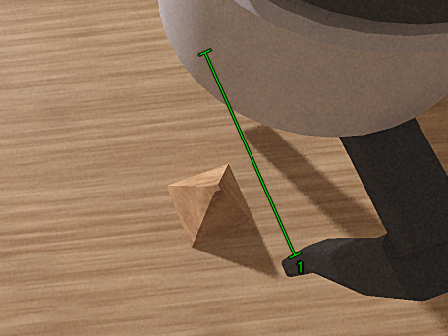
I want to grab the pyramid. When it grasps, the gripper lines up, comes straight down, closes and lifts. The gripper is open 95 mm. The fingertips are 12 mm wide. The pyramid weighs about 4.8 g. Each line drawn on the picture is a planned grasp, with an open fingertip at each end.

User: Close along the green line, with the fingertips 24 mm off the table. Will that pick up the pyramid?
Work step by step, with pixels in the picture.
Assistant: Open fingertips: (205, 52) and (294, 255)
Way in: clear.
Between the pads: nothing. They close 18 mm short of it.
Answer: No
